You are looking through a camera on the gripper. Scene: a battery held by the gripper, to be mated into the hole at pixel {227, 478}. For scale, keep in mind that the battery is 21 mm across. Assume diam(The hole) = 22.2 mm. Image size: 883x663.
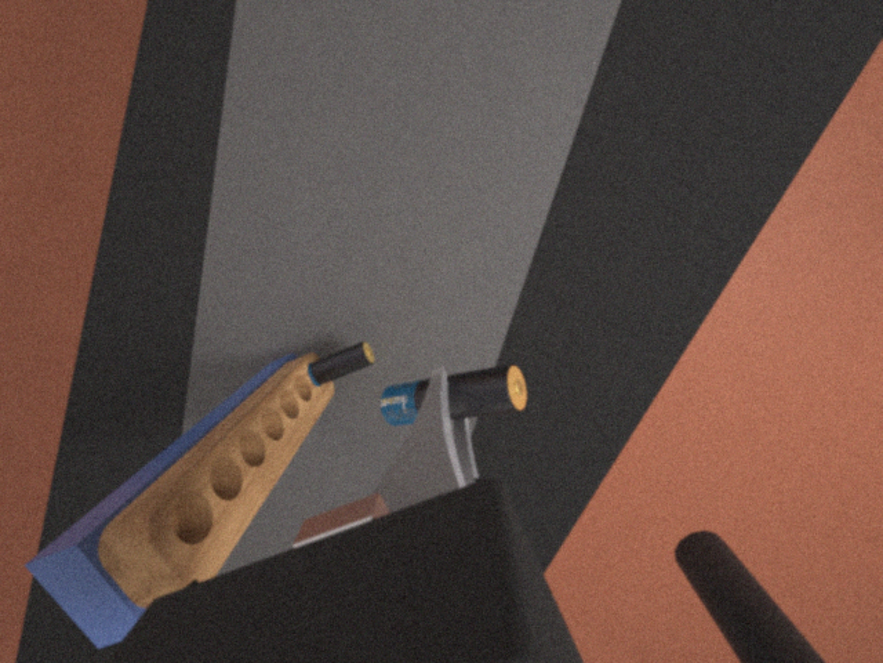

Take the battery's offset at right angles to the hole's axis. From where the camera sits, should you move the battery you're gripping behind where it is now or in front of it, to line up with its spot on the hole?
In front
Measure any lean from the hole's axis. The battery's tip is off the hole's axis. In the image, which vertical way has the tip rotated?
Up
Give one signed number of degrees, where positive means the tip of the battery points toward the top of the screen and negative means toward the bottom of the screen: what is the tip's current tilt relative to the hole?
10
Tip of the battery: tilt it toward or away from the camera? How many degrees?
Toward, 23°
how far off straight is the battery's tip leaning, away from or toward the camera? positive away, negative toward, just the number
+23°
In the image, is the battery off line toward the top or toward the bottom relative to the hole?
Toward the top
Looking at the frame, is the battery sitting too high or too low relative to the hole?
Too high
